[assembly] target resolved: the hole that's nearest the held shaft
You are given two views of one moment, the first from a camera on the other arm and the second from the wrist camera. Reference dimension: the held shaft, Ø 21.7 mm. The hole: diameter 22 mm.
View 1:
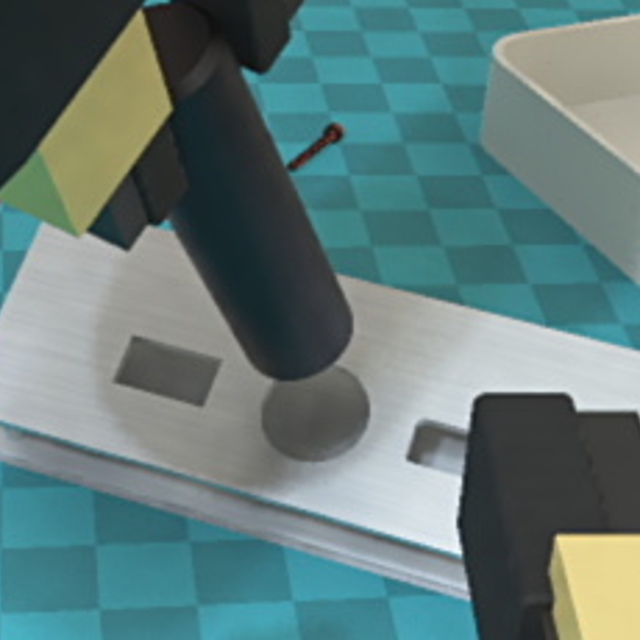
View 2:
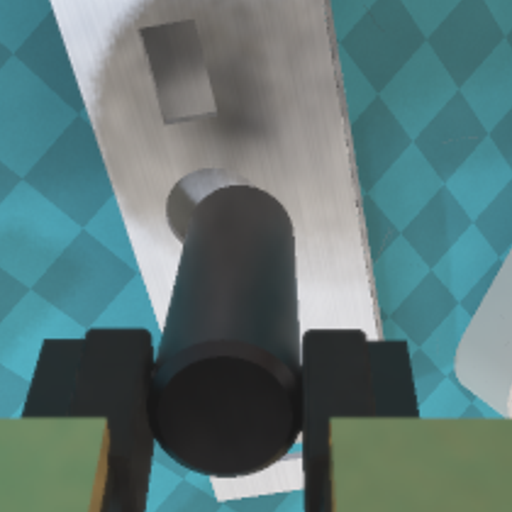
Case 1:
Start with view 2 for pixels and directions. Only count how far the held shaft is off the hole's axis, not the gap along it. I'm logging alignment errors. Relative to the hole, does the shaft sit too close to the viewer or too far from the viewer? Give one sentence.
It sits too close to the viewer.
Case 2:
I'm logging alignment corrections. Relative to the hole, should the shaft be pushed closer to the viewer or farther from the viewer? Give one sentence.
It should be pushed farther from the viewer.
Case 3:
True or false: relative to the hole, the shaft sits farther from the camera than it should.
False
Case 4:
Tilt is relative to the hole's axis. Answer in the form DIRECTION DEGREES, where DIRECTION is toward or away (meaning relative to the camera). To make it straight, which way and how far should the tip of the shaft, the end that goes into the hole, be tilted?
toward 12
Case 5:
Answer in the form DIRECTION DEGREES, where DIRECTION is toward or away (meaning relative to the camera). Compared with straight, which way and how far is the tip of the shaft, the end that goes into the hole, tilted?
away 12
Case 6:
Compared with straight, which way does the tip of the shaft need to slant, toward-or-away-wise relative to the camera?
Toward the camera
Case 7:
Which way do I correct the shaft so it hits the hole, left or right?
left
